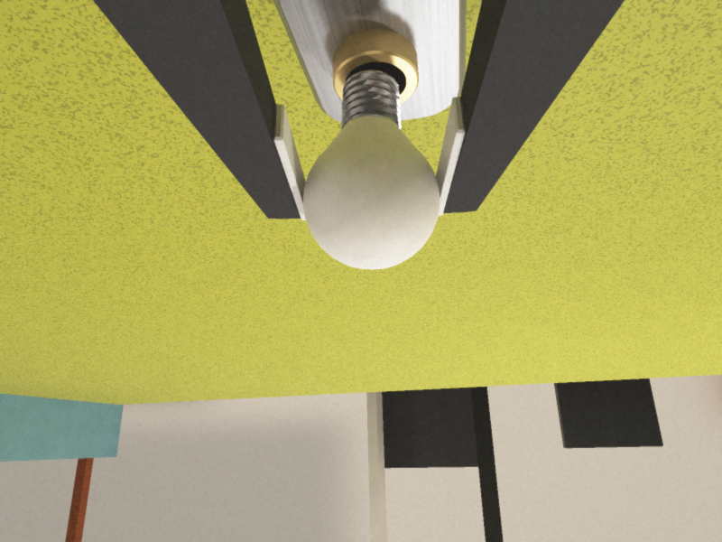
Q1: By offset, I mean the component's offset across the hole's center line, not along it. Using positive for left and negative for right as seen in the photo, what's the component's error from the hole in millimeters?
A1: +1.1 mm
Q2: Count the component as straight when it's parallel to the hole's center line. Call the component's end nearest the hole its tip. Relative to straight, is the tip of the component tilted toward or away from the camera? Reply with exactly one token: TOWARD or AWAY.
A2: AWAY
